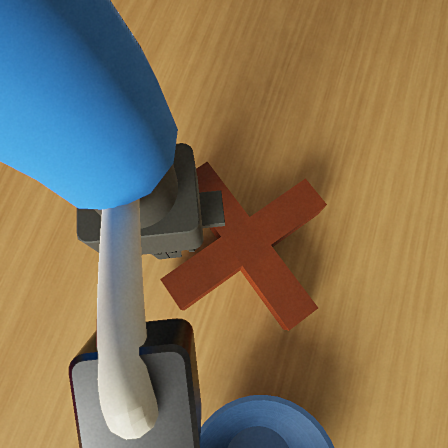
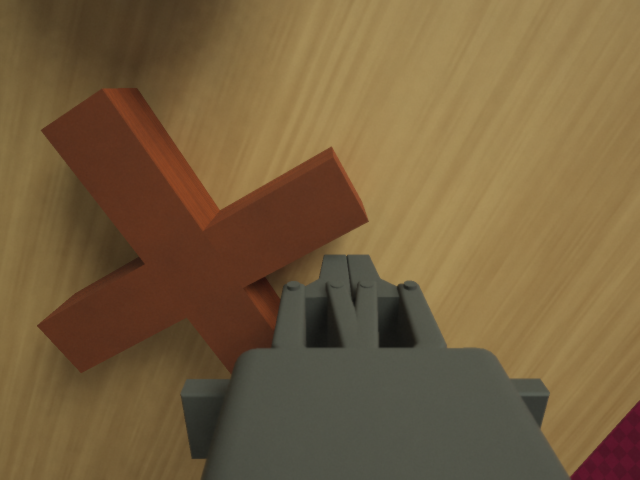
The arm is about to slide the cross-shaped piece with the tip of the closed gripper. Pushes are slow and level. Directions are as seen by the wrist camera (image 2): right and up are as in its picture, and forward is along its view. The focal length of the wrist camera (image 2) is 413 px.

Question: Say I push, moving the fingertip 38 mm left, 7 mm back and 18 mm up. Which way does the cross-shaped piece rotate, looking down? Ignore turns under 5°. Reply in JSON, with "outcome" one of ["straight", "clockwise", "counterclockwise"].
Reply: {"outcome": "counterclockwise"}

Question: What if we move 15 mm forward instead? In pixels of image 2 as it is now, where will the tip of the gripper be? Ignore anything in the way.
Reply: (344, 276)

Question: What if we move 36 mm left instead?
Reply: (261, 279)

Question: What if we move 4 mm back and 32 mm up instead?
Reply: (346, 204)

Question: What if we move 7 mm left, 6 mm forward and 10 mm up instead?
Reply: (330, 255)
